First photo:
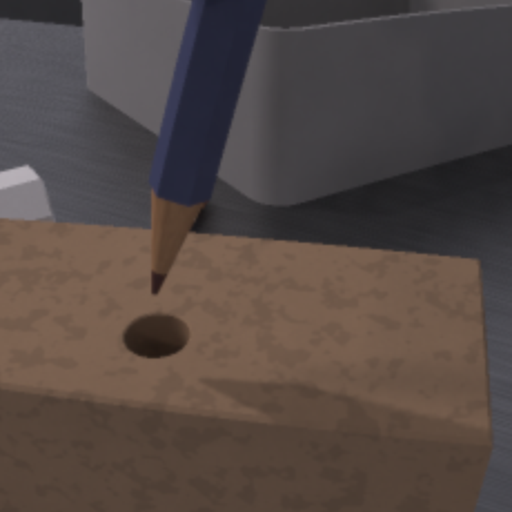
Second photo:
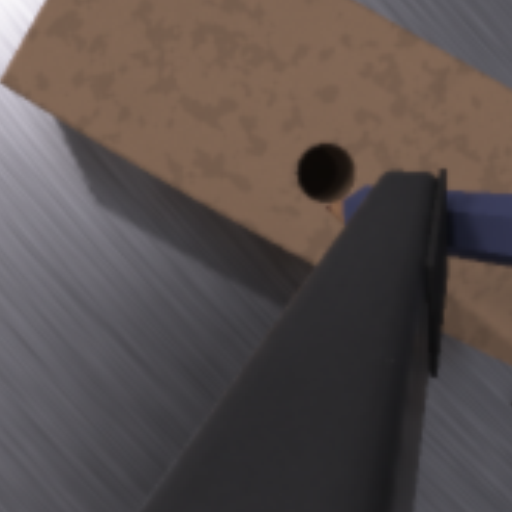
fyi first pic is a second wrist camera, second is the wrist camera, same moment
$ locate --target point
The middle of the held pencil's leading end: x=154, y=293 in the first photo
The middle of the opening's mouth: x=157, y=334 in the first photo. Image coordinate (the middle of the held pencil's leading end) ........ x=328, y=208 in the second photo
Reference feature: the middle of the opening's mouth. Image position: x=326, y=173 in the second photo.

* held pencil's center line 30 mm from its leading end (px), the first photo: x=206, y=84
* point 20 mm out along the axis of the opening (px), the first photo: x=144, y=220
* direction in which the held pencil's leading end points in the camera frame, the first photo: [-0.28, 0.80, 0.53]
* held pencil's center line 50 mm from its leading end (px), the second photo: x=478, y=227
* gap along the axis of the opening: 11.7 mm
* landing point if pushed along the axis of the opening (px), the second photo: x=323, y=205
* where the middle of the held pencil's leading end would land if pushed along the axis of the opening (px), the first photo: x=162, y=358
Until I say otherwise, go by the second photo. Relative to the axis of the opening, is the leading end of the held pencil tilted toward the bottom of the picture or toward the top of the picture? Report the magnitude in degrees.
up, 0.2°
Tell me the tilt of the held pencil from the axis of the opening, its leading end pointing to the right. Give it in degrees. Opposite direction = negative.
-16.3
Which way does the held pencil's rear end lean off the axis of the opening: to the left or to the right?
right
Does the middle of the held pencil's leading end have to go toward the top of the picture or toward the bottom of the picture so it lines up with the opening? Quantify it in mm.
up, 5.3 mm
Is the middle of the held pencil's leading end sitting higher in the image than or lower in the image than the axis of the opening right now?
lower
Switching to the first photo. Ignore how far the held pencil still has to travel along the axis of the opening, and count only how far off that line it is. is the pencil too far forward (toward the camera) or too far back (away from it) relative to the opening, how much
too far forward, 5.3 mm
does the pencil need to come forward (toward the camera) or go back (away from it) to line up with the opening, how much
back, 5.3 mm
